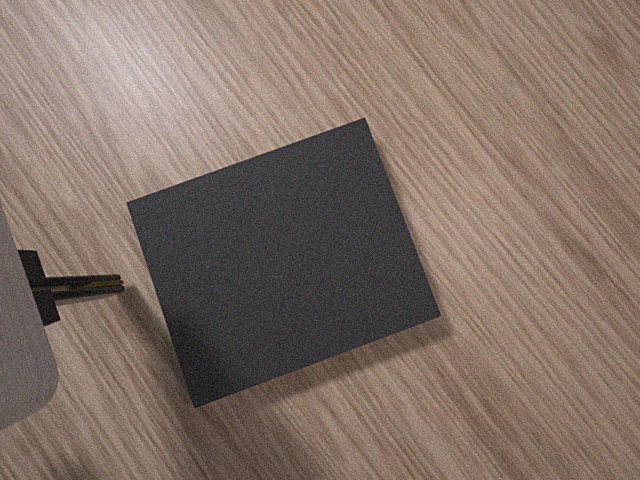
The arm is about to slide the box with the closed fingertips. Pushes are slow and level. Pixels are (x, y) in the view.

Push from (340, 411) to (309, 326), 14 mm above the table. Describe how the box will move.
It slides along with almost no turn.
